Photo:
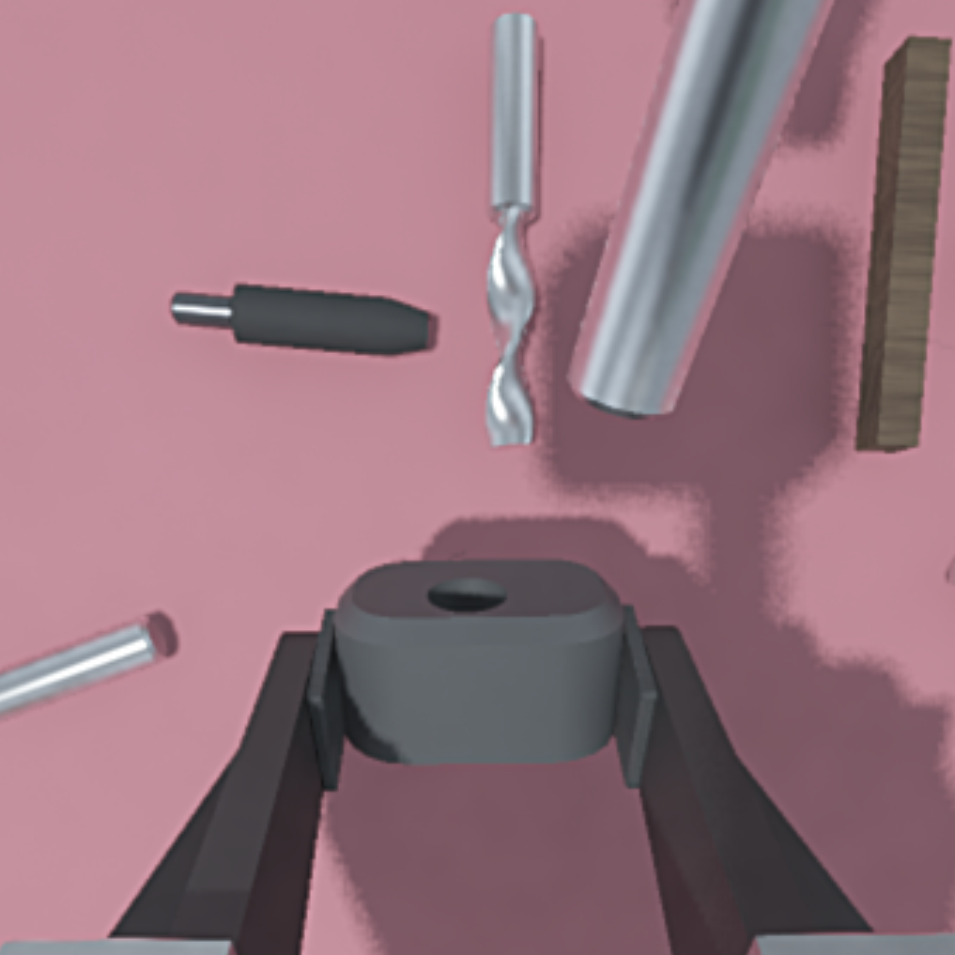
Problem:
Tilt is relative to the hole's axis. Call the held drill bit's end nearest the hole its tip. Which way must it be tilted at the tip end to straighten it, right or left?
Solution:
right

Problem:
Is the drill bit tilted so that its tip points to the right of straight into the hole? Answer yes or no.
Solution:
no

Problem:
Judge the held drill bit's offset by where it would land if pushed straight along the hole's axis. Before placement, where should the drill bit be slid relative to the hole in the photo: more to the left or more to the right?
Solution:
It should be slid more to the left.

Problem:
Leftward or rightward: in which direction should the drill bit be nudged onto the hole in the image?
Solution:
Leftward

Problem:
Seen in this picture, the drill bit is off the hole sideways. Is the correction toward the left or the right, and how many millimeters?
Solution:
Toward the left, 13.7 mm

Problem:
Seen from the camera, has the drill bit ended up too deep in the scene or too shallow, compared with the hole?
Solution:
Too shallow

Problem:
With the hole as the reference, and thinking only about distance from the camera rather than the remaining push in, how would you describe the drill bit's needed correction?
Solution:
Further from the camera

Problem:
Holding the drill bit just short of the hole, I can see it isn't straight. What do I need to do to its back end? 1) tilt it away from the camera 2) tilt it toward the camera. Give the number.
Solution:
1
